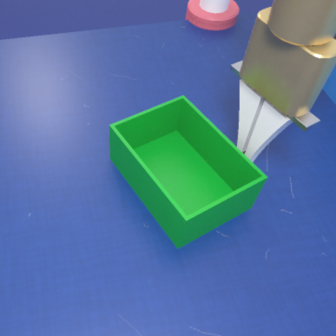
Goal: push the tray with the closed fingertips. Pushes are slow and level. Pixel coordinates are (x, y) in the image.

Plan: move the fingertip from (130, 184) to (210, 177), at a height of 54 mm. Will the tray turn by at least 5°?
Yes
